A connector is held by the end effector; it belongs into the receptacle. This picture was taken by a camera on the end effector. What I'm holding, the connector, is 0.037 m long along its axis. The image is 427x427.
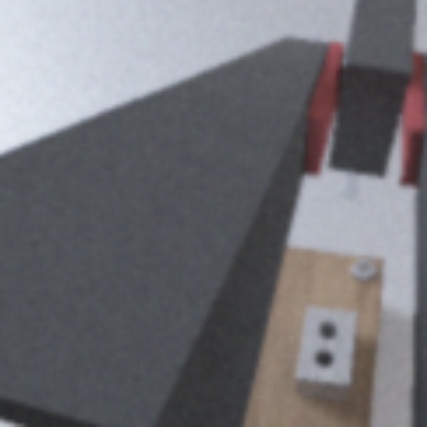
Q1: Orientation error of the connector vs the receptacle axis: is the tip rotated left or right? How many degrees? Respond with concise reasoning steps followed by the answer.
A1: Tip at (352,174)
30 mm back along its center line: (377,57)
If it were straight, that would be at (369,56)
The difference has a component of 7.7 px right
At about 6.91 px/mm, that's 7.7 / 6.91 = 1.1 mm
Its top leans asin(1.1 / 30) = 2° that way, so its tip points left
Final answer: 2° left
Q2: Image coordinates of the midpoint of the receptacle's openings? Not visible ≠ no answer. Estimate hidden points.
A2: (327,344)
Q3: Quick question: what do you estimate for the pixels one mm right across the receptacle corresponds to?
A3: 4.2
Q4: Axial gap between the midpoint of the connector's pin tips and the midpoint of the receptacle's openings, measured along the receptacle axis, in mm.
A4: 78.2 mm
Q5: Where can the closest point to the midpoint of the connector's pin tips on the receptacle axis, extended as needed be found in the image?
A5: (352,166)
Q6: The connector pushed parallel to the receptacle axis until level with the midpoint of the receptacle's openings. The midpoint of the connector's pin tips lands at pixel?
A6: (326,350)
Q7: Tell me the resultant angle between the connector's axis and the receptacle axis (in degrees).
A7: 2
